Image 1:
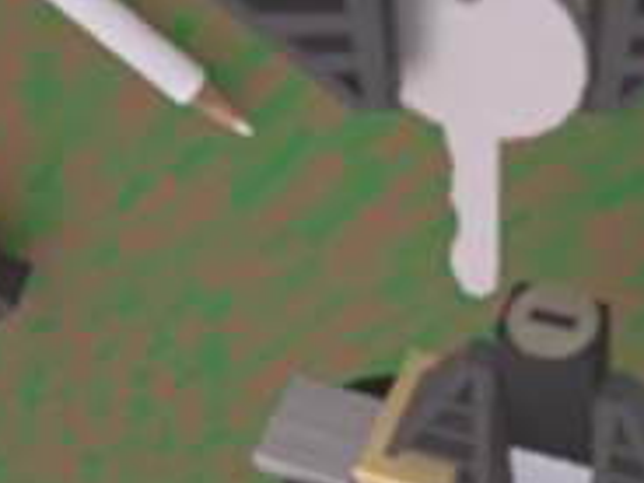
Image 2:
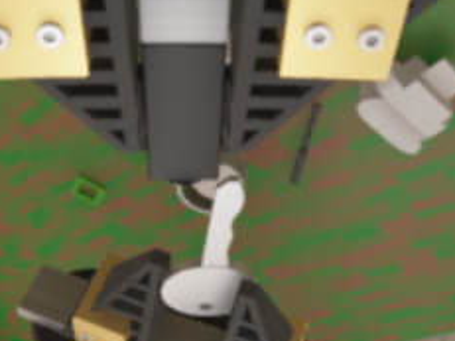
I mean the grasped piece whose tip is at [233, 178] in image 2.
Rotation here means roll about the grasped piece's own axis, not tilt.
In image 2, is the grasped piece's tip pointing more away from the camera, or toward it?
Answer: Toward
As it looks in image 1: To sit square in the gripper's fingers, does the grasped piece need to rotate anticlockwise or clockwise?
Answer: Anticlockwise
